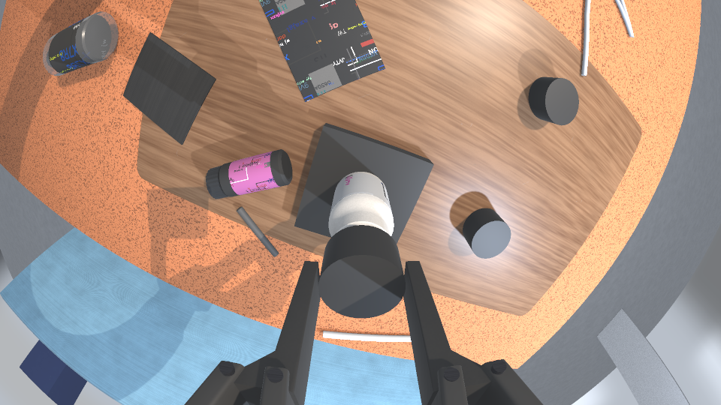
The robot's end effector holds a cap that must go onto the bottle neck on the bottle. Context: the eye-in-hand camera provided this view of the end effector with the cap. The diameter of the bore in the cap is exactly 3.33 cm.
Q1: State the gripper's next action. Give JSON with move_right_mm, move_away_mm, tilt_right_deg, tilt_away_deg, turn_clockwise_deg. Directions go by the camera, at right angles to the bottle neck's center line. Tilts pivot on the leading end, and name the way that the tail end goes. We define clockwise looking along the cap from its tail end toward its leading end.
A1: {"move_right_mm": 0.0, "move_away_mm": 0.0, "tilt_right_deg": 0, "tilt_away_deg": 0, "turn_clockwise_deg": 0}
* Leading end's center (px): (361, 257)
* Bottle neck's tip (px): (361, 248)
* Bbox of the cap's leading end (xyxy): [324, 224, 398, 284]
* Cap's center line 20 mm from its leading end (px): (362, 283)
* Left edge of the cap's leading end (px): (324, 257)
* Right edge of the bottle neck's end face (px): (390, 247)
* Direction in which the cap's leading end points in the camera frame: [0.00, -0.42, 0.91]
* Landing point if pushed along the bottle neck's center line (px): (361, 248)
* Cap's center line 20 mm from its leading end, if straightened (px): (361, 283)
